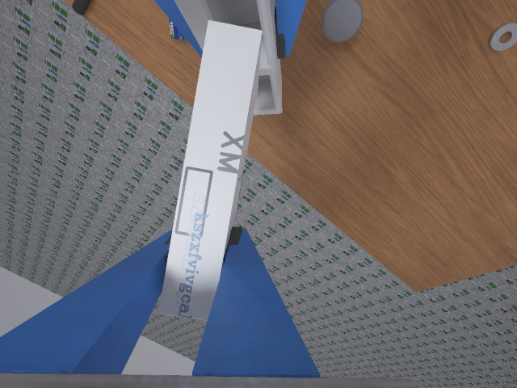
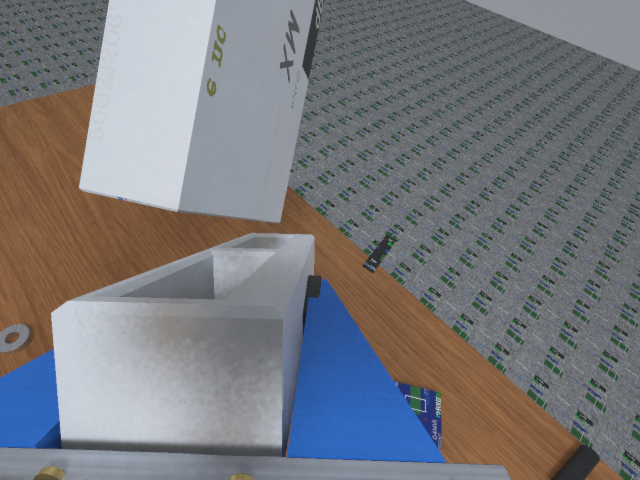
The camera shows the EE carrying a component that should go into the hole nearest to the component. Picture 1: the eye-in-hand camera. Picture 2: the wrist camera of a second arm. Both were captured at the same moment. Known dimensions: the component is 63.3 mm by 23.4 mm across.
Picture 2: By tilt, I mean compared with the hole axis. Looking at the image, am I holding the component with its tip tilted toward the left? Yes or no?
Yes

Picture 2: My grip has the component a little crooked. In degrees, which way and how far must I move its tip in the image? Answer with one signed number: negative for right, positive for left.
-11°
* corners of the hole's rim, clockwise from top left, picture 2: (106, 294), (213, 251), (271, 252), (218, 296)
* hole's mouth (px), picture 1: (240, 36)
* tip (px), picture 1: (238, 61)
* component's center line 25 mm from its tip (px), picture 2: (225, 128)
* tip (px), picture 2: (210, 212)
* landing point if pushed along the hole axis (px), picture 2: (211, 269)

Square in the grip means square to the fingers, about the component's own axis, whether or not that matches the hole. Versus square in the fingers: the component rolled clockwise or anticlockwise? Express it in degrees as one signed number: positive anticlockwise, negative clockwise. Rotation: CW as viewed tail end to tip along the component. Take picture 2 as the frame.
-3

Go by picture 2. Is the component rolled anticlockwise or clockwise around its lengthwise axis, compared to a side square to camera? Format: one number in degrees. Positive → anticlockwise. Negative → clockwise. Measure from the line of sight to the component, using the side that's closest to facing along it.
-30
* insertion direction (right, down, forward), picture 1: [0.00, -1.00, 0.07]
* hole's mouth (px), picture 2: (214, 266)
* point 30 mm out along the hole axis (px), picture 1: (240, 87)
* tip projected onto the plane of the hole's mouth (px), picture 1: (238, 31)
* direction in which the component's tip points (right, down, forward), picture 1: [0.17, -0.99, -0.01]
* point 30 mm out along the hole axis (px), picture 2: (213, 170)

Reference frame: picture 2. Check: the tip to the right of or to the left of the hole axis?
left
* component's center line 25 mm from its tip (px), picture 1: (231, 106)

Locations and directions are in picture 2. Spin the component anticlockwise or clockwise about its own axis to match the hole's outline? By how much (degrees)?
10° anticlockwise

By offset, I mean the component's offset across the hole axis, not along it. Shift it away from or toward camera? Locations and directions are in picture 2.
Away

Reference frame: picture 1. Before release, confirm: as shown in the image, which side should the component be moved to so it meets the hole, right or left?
Right

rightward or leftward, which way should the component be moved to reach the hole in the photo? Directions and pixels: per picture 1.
rightward

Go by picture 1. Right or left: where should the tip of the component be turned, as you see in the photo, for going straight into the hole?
left

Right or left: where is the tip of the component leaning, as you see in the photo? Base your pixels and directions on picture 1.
right

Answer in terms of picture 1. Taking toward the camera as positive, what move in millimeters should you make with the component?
-3.8 mm
